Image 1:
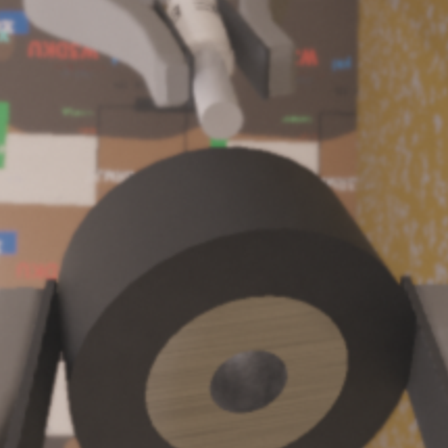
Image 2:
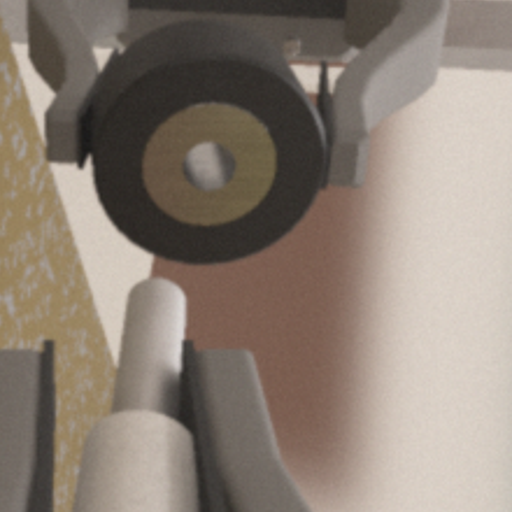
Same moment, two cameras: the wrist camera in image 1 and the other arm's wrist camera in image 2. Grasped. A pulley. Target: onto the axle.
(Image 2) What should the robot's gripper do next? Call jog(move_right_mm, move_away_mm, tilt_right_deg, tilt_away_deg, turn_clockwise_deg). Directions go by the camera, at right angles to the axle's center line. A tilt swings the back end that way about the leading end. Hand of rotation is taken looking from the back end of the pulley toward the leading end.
jog(-6.7, -2.0, 7, -1, 0)

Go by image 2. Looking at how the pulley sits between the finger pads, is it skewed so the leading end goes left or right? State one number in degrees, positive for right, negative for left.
11
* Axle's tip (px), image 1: [221, 120]
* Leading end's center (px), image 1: [210, 279]
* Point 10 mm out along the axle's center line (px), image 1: [228, 145]
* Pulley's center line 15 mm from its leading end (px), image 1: [238, 354]
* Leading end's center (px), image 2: [209, 166]
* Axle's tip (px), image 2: [156, 302]
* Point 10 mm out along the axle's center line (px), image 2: [160, 262]
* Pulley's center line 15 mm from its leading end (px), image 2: [199, 132]
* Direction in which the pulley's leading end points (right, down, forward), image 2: [-0.01, 0.43, -0.90]
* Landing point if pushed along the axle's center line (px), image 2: [207, 319]
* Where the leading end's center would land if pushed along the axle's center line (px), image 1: [184, 132]
